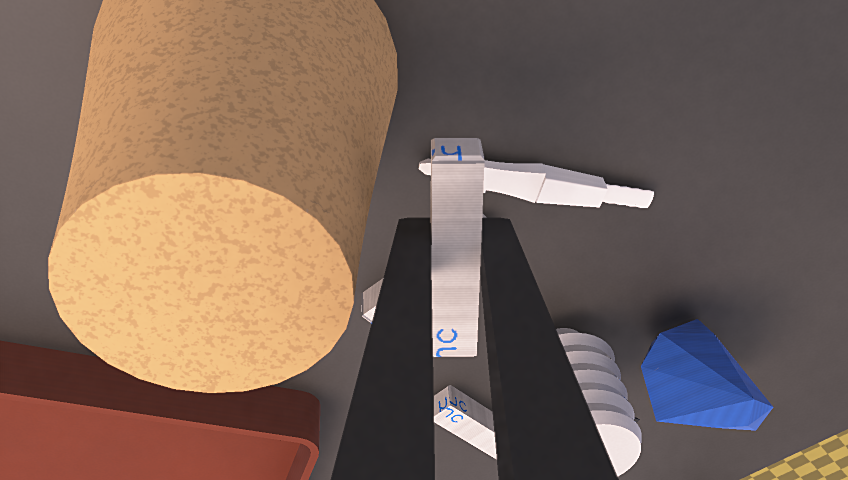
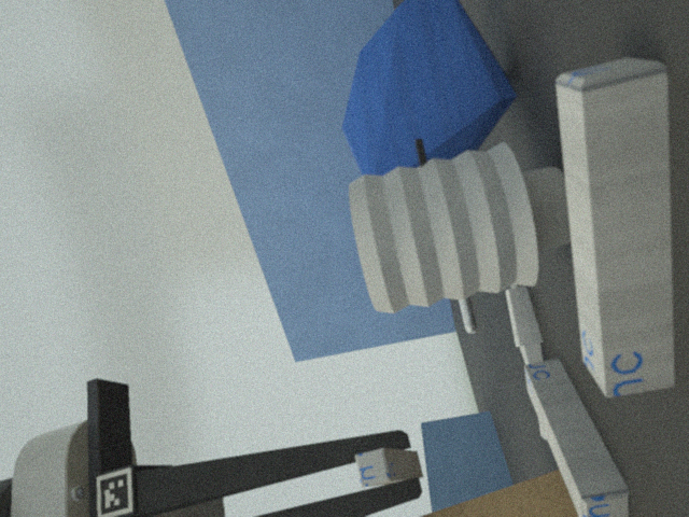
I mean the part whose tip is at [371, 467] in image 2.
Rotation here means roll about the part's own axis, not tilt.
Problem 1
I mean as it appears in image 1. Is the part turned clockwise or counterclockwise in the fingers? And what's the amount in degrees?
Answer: 1° counterclockwise
